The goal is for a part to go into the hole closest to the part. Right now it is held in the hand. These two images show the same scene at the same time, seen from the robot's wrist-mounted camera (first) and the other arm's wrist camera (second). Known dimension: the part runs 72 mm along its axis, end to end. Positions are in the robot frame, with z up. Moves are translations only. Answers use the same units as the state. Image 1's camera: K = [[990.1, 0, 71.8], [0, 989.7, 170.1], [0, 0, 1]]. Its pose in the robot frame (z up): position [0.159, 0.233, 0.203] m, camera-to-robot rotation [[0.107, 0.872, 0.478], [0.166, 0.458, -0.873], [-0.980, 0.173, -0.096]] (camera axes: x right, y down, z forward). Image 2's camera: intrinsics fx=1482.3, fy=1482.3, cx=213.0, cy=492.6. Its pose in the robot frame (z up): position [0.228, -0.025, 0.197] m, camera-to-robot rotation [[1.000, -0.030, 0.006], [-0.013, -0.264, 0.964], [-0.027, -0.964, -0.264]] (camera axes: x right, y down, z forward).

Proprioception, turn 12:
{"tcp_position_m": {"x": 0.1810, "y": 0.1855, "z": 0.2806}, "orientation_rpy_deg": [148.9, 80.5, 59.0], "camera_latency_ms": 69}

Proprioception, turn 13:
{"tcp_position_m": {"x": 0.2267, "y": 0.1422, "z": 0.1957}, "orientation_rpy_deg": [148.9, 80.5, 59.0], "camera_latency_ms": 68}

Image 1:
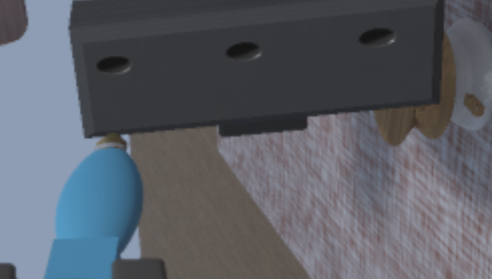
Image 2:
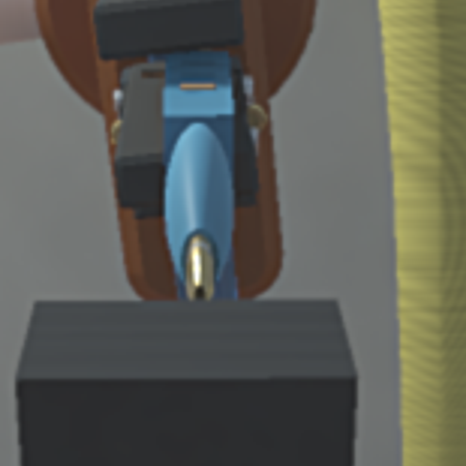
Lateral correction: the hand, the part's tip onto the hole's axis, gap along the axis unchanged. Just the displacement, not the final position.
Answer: {"x": -0.0049, "y": 0.0001, "z": -0.0004}

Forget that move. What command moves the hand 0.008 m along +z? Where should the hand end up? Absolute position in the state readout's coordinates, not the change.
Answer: {"x": 0.2267, "y": 0.1422, "z": 0.2037}
